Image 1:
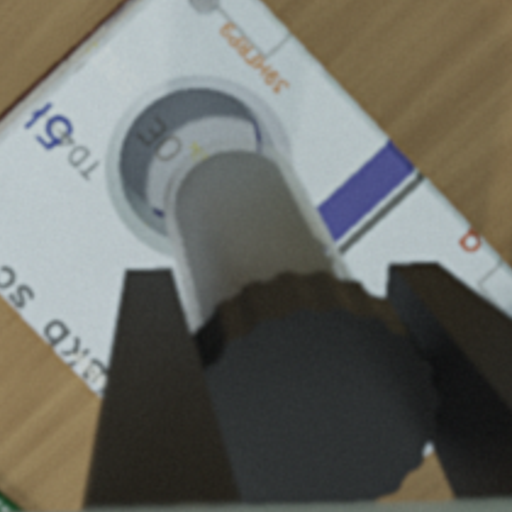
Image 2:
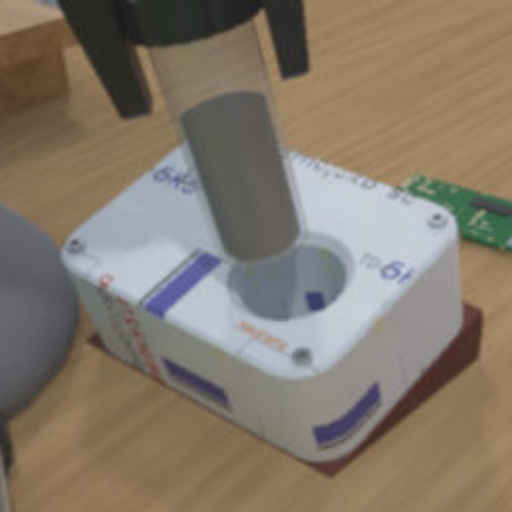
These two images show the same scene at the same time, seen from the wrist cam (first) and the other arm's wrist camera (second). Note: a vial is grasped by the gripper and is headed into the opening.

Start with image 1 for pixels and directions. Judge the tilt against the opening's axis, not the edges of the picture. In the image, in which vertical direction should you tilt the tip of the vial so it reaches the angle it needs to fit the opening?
Down

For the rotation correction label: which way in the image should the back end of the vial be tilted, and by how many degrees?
Left, 2°

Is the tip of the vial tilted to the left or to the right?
The tip is tilted to the left.

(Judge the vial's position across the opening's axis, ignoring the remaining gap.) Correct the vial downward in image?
No

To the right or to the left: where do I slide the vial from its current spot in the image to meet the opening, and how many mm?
To the left, 3.9 mm

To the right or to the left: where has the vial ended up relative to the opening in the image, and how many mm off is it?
To the right, 3.9 mm
